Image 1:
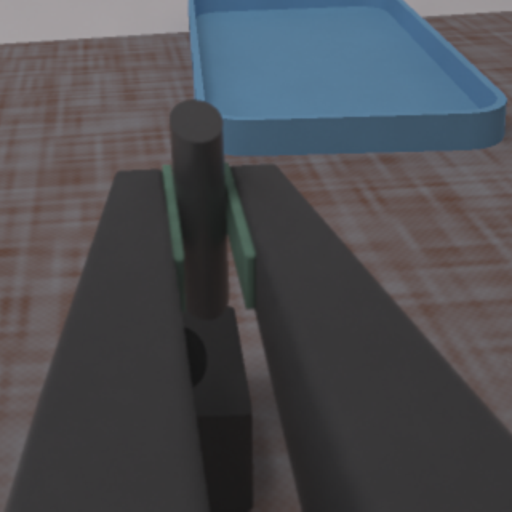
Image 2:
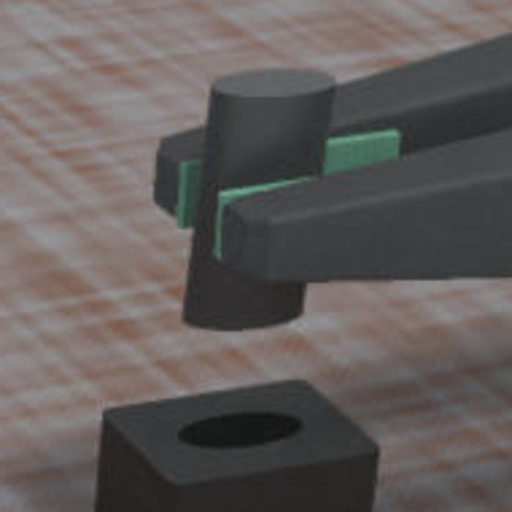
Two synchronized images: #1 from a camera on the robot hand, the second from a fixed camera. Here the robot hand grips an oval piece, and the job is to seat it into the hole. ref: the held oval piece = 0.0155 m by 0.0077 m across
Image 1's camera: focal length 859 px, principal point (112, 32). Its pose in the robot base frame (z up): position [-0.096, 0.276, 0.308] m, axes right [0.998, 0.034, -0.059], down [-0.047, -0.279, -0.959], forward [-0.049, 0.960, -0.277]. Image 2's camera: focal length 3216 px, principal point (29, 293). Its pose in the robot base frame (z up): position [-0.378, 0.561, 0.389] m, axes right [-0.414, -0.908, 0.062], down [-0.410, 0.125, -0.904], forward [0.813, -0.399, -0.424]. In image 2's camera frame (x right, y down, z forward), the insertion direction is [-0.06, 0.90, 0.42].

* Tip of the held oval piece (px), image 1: (204, 289)
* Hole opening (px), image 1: (182, 356)
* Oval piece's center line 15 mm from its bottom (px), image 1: (199, 202)
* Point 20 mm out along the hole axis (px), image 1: (177, 245)
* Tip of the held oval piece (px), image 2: (242, 314)
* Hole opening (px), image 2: (240, 430)
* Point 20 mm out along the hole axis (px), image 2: (256, 272)
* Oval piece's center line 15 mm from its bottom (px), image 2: (258, 194)
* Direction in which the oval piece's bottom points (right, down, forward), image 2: [-0.09, 0.90, 0.42]
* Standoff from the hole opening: 12.8 mm
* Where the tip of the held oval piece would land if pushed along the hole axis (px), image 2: (232, 414)
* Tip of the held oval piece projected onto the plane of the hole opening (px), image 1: (206, 359)
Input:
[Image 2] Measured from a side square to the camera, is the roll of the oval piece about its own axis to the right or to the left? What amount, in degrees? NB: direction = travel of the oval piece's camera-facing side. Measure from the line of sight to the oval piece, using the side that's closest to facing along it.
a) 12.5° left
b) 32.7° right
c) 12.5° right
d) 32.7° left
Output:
b
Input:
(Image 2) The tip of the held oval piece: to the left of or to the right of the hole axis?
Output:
Left
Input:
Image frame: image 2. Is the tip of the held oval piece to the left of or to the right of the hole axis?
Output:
Left
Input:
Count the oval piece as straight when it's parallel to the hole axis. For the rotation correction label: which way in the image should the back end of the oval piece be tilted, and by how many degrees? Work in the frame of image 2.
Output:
Left, 1.7°
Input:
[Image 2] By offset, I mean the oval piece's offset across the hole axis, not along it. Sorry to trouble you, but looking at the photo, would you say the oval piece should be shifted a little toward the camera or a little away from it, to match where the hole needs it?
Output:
toward
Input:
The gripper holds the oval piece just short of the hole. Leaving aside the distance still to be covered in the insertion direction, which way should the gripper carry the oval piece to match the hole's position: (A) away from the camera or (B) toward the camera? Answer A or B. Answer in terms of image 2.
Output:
B
